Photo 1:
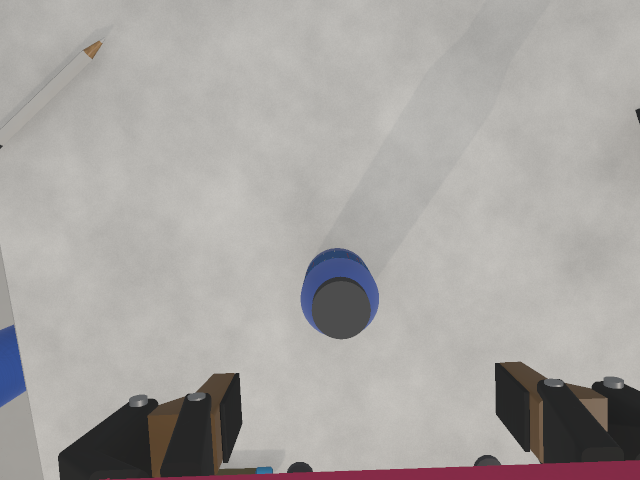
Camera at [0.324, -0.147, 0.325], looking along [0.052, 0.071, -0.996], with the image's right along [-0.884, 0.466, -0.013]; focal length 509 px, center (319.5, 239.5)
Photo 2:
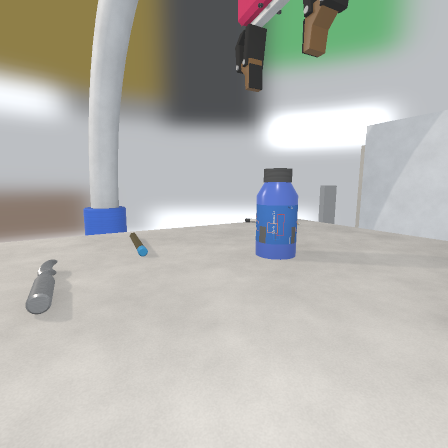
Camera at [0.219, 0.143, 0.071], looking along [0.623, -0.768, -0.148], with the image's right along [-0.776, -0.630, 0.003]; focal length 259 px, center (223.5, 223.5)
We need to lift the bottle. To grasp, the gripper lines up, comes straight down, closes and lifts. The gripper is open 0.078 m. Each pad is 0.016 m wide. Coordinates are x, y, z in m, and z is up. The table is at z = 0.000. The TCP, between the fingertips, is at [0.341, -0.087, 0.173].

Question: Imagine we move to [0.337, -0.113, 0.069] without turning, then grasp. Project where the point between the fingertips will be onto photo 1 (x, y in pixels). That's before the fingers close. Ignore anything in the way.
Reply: [335, 266]

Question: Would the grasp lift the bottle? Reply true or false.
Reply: false

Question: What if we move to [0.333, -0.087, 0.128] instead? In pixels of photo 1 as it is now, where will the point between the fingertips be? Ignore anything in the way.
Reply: [376, 340]

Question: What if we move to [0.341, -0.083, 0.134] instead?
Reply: [364, 364]

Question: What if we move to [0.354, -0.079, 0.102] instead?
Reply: [337, 362]

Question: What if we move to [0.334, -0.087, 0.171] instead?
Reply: [388, 381]

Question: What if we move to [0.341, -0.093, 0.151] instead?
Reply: [355, 355]

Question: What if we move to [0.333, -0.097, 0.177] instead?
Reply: [380, 358]

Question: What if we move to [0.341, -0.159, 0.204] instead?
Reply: [238, 182]
